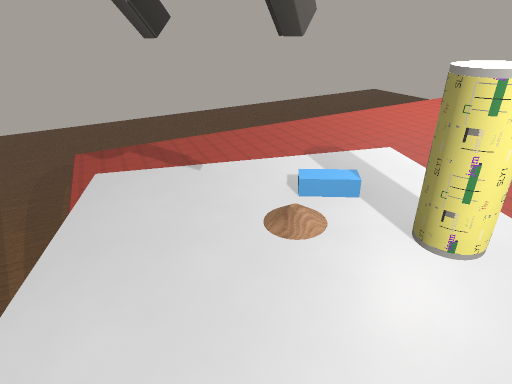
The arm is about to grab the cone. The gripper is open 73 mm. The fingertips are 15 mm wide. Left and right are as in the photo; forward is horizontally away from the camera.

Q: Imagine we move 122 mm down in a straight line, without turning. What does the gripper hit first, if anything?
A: Nothing
